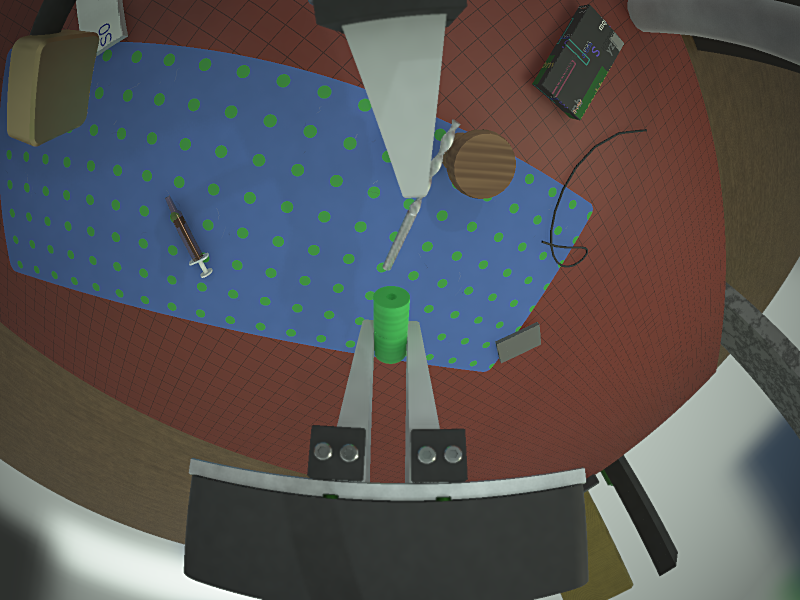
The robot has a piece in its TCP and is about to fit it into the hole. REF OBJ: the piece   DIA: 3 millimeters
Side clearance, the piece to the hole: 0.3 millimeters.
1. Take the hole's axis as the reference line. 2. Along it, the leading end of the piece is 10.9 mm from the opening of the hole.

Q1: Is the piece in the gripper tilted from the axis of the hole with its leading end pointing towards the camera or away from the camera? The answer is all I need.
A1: away

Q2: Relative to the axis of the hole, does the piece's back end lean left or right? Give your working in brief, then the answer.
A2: Leading end at (386, 267)
50 mm back along its center line: (448, 138)
If it were straight, that would be at (390, 117)
The difference has a component of 56.8 px right
At about 3.77 px/mm, that's 56.8 / 3.77 = 15.1 mm
Its back end leans asin(15.1 / 50) = 18° that way, so its leading end points left
Answer: right

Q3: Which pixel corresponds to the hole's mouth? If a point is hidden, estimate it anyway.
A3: (391, 296)

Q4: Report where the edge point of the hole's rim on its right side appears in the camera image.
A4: (396, 296)

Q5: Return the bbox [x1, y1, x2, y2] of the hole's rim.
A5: [386, 293, 396, 299]

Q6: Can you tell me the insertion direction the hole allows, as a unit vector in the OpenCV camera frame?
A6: [-0.04, 0.79, 0.62]

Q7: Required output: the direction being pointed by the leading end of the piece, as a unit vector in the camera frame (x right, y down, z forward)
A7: [-0.34, 0.60, 0.72]

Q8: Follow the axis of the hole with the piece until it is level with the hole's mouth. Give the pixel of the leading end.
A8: (386, 293)

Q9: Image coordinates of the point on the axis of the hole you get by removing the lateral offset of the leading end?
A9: (392, 271)
